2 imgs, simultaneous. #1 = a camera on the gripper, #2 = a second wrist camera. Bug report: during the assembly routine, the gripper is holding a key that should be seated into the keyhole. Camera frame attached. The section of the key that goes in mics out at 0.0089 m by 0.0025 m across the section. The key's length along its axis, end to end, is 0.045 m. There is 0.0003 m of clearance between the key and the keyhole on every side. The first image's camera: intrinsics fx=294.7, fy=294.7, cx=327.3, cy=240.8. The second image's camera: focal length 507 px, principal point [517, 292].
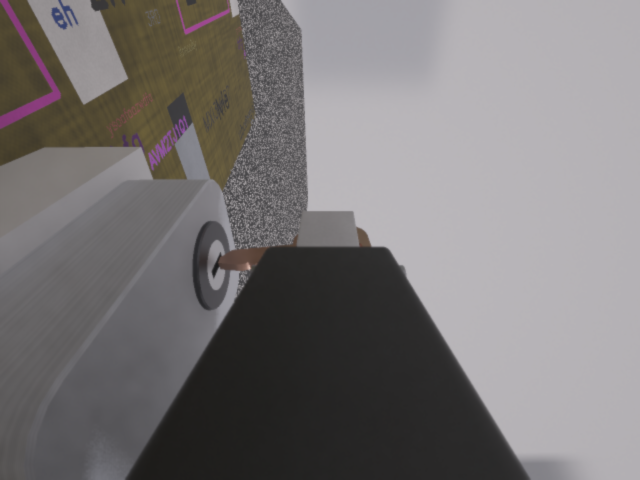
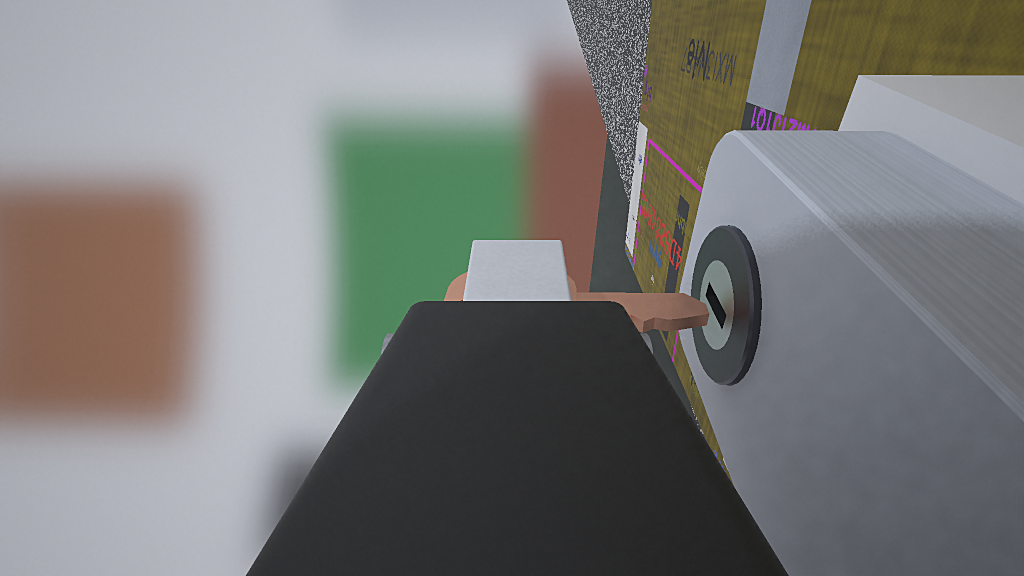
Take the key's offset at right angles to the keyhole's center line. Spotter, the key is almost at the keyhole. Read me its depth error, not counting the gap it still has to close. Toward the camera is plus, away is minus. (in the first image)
+1.6 mm
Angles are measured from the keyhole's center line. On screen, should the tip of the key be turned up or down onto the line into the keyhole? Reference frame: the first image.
up
